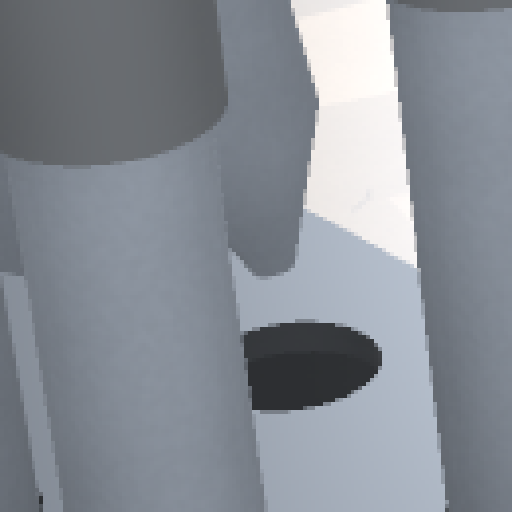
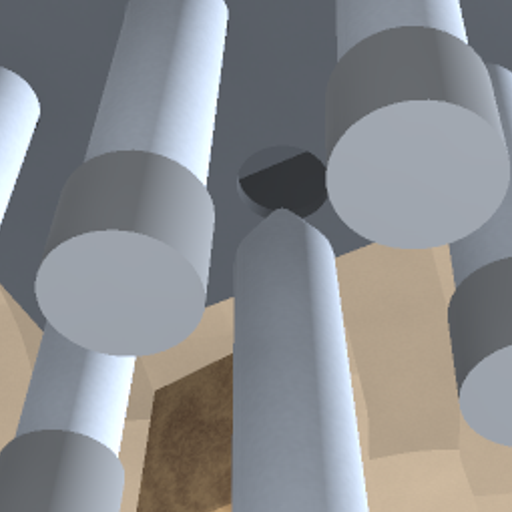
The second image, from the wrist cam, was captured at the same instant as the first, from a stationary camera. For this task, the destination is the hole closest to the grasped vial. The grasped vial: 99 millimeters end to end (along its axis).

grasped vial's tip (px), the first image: [273, 266]
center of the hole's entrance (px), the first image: [290, 365]
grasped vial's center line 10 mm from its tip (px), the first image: [237, 145]
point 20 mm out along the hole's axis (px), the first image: [257, 123]
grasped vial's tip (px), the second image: [281, 218]
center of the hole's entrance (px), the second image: [283, 184]
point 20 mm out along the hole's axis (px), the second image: [280, 273]
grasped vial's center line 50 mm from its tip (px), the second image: [296, 461]
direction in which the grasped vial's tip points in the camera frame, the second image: [-0.05, -0.50, 0.87]
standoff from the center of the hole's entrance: 8.4 mm
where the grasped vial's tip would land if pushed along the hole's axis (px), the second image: [283, 183]
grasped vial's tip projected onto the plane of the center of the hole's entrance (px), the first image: [287, 366]
